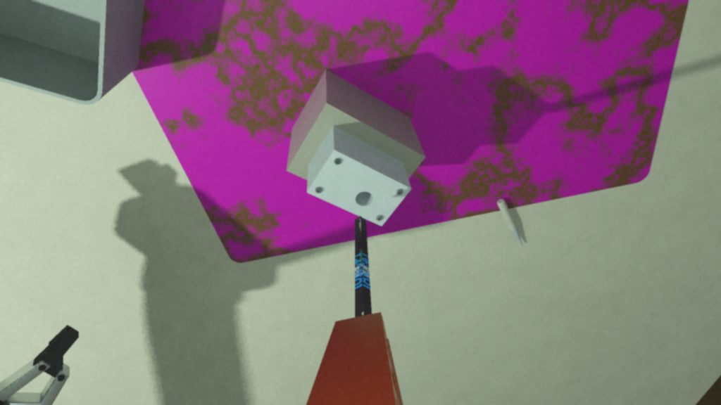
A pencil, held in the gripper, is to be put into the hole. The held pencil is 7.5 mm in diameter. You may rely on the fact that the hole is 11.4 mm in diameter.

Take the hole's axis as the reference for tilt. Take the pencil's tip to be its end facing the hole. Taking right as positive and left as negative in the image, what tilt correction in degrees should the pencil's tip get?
-2°
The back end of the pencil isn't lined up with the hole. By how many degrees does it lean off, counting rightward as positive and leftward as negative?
-2°
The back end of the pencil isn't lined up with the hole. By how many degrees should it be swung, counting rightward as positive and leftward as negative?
+2°
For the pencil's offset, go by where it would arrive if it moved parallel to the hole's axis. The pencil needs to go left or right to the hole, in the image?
Right
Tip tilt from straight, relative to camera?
15° away from the camera.
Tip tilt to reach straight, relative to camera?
15° toward the camera.
